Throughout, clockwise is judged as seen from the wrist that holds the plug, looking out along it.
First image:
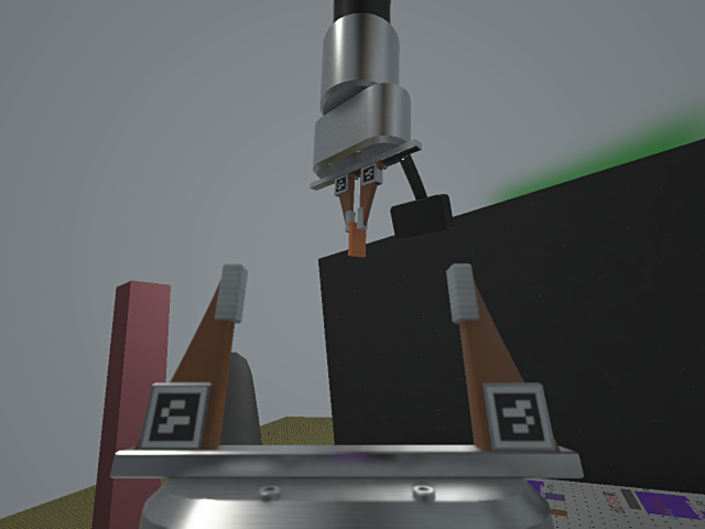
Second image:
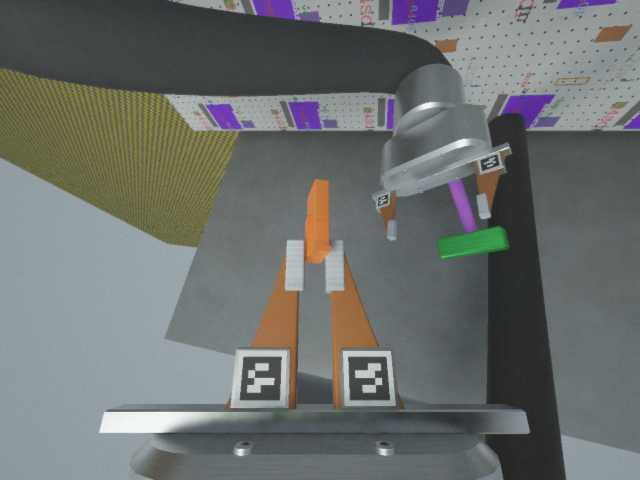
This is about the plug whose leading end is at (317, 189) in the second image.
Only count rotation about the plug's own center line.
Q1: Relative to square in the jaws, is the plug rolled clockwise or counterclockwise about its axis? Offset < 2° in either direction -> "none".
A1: Clockwise
